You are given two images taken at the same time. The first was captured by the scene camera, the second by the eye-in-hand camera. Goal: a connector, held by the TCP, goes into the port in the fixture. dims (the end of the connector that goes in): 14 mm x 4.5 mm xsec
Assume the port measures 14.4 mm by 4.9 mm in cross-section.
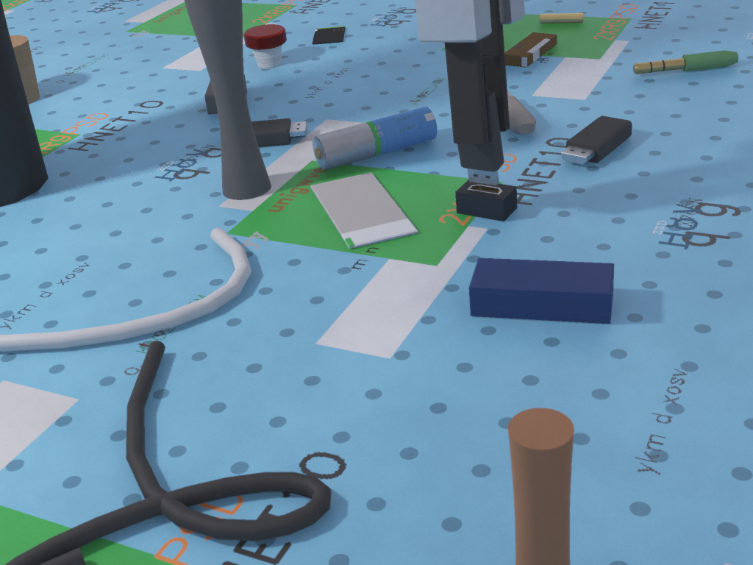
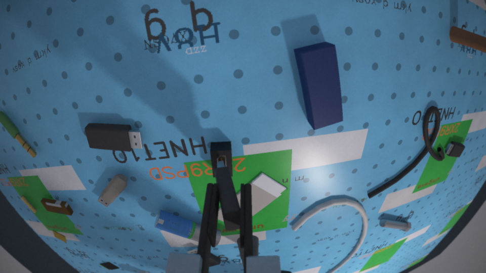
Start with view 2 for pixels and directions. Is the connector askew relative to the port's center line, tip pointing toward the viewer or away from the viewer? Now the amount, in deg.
Toward, 1°
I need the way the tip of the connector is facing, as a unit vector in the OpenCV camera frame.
[-0.23, -0.54, 0.81]
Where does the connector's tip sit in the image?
[220, 168]
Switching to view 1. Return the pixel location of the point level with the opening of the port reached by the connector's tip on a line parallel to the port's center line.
[485, 187]
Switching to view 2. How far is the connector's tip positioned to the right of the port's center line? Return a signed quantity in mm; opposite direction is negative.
-0.9
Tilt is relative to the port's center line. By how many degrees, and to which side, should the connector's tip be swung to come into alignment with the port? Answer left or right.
8 degrees, right
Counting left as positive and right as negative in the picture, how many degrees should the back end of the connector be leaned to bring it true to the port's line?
8°
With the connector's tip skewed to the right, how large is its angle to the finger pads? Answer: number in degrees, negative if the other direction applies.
-13
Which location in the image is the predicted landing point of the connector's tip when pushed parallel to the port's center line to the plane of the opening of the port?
[220, 165]
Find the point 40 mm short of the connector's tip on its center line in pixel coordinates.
[231, 213]
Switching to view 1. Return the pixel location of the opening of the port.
[485, 189]
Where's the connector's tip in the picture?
[485, 181]
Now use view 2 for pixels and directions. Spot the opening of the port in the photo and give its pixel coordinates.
[221, 164]
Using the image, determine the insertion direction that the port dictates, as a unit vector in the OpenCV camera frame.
[-0.09, -0.53, 0.85]
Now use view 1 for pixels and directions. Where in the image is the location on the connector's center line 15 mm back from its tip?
[480, 153]
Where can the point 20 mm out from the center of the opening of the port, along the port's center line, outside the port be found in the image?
[484, 149]
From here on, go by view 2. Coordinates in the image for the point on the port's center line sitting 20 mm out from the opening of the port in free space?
[222, 184]
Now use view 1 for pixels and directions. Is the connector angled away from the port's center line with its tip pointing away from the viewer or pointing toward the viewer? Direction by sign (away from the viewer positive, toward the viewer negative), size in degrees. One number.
7
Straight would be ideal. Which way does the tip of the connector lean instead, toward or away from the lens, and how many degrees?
Away from the lens, 7°
